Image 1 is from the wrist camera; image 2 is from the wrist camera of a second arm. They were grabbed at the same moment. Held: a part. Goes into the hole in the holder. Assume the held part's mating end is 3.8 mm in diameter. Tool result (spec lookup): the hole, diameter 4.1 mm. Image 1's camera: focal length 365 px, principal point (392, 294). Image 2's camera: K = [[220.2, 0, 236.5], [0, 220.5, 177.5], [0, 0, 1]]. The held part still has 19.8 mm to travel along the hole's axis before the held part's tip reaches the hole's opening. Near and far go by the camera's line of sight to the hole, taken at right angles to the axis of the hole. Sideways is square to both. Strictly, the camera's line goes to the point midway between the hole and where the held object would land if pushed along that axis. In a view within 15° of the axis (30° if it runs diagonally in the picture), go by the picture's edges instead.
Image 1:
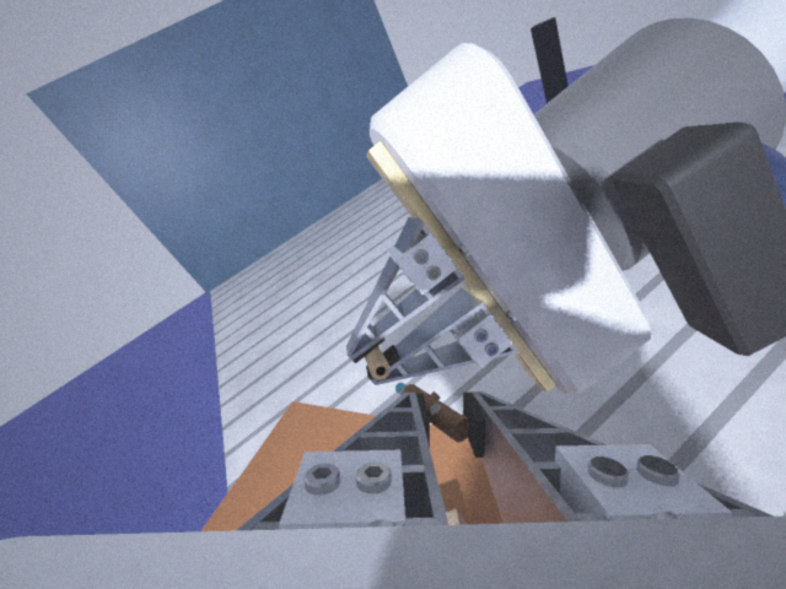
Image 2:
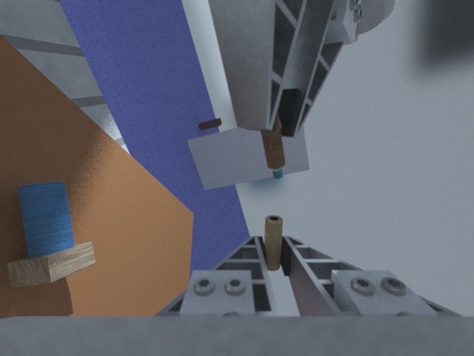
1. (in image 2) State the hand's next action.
Swing the part's rear end 11° to the right and 18° away from the viewer, pivoting on its tip. Shift the part 0.8 mm to the left and 3.4 mm away from the viewer. Then guide it straight in.
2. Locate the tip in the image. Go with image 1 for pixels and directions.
(399, 387)
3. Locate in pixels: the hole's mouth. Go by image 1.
(380, 371)
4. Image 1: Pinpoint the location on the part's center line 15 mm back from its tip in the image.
(427, 406)
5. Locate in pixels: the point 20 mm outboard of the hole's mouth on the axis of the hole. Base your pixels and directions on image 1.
(391, 394)
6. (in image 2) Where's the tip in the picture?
(278, 176)
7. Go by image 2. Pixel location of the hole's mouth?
(274, 218)
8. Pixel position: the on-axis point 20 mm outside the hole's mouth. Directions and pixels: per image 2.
(276, 173)
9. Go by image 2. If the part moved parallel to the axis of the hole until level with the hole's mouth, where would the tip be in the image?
(275, 222)
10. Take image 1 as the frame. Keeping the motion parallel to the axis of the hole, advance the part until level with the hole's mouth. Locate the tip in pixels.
(387, 365)
